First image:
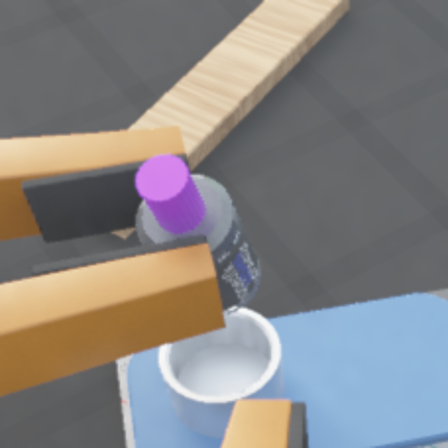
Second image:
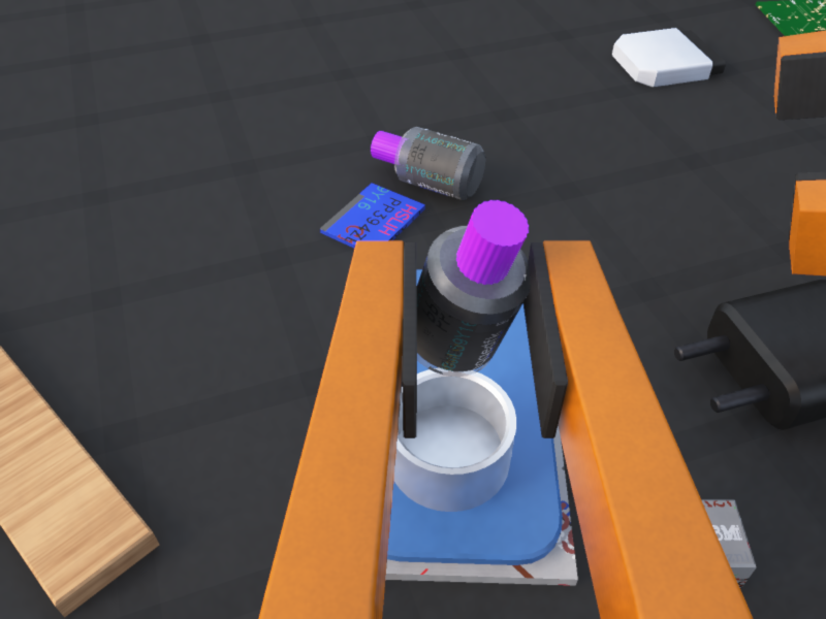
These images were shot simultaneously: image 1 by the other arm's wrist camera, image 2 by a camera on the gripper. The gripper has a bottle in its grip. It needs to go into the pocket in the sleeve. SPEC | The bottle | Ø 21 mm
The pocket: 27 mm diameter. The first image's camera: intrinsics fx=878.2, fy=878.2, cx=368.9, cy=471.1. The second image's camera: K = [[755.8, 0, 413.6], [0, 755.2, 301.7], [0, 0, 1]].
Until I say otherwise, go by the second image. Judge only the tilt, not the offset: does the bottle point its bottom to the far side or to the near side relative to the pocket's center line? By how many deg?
9.7° to the far side
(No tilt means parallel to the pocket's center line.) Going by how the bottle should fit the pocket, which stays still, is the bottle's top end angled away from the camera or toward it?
The top end is angled 9.7 degrees toward the camera.
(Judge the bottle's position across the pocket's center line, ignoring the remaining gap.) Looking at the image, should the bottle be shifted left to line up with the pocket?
No
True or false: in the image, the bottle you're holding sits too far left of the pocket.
True
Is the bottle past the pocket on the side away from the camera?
Yes
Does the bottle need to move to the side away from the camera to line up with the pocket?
No
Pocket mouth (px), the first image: (219, 352)
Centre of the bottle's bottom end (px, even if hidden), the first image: (220, 281)
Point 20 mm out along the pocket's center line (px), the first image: (208, 302)
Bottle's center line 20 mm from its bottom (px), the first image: (195, 236)
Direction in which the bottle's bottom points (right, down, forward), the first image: [0.11, 0.28, 0.95]
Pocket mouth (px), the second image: (451, 417)
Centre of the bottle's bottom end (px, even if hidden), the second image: (448, 339)
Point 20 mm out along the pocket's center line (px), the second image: (454, 365)
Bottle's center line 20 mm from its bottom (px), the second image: (470, 289)
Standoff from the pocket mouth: 24.8 mm
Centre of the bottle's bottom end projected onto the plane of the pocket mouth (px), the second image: (445, 405)
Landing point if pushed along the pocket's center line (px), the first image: (232, 345)
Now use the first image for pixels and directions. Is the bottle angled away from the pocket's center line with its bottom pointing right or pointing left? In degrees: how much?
10.1° right
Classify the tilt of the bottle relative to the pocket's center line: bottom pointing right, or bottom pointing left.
Right
